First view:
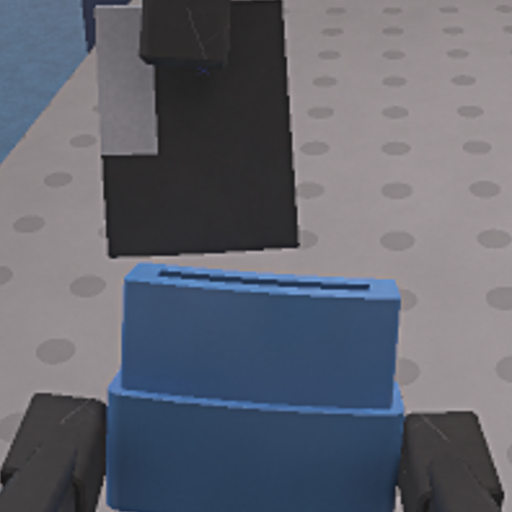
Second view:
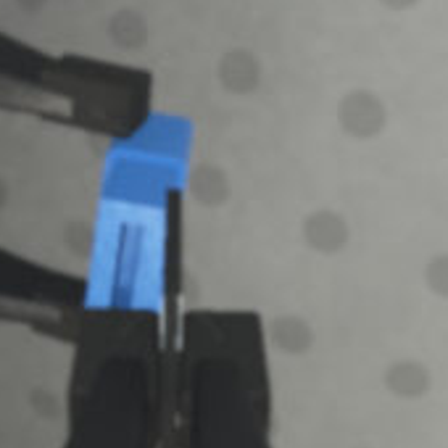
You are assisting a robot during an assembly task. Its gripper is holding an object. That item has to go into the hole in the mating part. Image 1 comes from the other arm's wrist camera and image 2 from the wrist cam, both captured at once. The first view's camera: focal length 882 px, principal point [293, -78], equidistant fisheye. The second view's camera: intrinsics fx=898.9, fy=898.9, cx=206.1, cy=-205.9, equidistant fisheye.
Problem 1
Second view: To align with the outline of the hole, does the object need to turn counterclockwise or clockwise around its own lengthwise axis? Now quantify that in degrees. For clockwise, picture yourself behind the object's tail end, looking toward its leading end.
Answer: Clockwise, 7°
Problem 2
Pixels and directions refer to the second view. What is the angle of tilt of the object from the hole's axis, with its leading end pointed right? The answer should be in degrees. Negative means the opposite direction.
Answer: -3
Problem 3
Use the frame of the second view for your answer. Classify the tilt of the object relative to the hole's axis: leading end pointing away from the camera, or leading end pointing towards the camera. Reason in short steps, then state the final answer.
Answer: If it were straight, the object would be seen about 34° from end-on
It's seen about 27° from end-on
Its tail end leans 34 - 27 = 7° towards the camera, so its leading end points away from the camera
Final answer: Away
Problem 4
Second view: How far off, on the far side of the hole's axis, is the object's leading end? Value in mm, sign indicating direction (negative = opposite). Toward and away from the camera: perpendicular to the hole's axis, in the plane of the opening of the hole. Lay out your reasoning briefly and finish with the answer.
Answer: The second view: leading end at [172, 262], hole at [122, 292]
The first view: leading end at [203, 253], hole at [263, 282]
Let g be the gap along the axis, d the offset away from the second view's camera, and s the offset to the right in the second view
s ≈ 6.2 mm
In the second view it looks -5.8 mm out along the axis: 0.59 g + 0.81 d - 0.03 s = -5.8
In the first view it looks 3.2 mm out along the axis: 0.97 g - 0.02 d + 0.24 s = 3.2
Solving: g = 1.6 mm, d = -8.1 mm
Final answer: -8.1
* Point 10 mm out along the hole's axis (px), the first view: [268, 200]
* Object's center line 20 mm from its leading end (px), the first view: [193, 96]
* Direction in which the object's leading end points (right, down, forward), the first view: [0.07, 0.97, -0.22]
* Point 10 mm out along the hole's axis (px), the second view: [113, 331]
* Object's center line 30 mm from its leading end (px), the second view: [169, 375]
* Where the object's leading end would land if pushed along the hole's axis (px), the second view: [173, 257]
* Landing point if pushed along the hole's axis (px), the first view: [203, 265]
